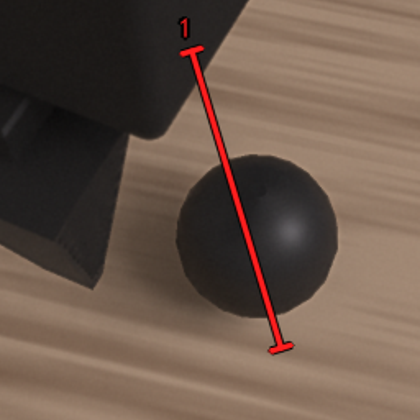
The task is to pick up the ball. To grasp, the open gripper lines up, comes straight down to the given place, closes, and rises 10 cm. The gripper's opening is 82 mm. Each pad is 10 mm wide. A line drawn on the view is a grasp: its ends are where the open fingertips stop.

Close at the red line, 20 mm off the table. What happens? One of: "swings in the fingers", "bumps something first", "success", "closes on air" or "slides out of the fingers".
success
